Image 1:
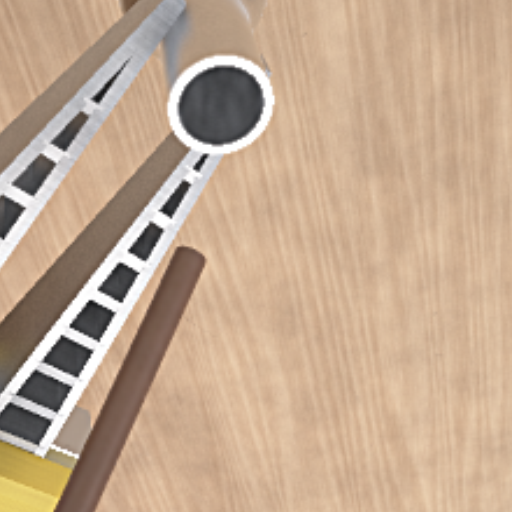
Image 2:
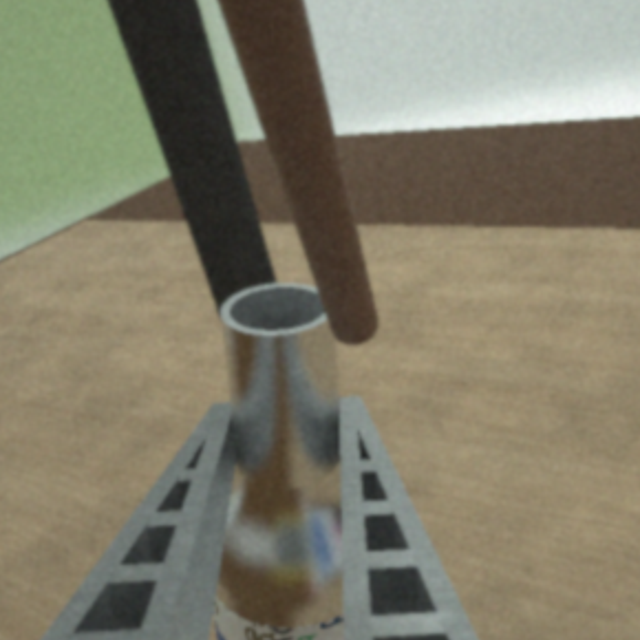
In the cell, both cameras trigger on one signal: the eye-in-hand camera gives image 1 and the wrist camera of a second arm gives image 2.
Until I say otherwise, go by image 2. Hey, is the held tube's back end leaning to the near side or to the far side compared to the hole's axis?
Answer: near side
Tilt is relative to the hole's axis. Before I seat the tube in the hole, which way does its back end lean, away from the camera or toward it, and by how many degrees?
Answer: Toward the camera, by 33 degrees.
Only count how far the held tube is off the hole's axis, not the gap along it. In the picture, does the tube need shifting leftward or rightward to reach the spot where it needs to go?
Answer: It needs shifting leftward.
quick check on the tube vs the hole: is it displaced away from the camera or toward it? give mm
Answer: toward the camera, 26 mm
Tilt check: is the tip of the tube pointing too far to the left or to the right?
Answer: right
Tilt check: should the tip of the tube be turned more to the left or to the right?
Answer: left
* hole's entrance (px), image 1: (220, 107)
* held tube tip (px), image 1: (190, 256)
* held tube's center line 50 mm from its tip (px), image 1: (90, 475)
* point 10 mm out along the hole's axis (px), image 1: (227, 135)
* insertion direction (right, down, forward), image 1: [-0.08, -0.74, 0.67]
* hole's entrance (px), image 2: (278, 307)
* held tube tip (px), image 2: (354, 323)
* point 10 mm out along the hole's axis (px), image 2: (274, 254)
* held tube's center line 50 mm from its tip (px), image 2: (276, 53)
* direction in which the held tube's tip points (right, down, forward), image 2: [0.11, 0.53, 0.84]
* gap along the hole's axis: 10 mm
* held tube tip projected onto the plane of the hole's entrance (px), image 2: (356, 382)
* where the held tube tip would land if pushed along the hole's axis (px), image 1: (186, 227)
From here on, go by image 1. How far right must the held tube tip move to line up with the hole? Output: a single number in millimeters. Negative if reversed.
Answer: 11
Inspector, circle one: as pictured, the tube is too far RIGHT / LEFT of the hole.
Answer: Left
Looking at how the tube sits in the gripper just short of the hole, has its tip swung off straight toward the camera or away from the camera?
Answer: Its tip has swung 17° toward the camera.
